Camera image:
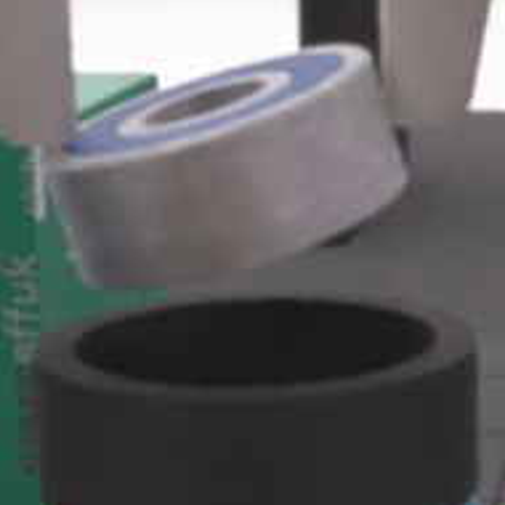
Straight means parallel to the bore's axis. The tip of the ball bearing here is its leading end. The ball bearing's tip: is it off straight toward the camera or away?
Away, by 4°.
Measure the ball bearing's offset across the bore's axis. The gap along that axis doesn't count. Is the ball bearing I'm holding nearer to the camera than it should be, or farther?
It's farther than it should be.
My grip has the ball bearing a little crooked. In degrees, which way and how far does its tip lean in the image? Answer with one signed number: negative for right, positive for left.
-15°
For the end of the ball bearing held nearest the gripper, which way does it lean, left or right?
left
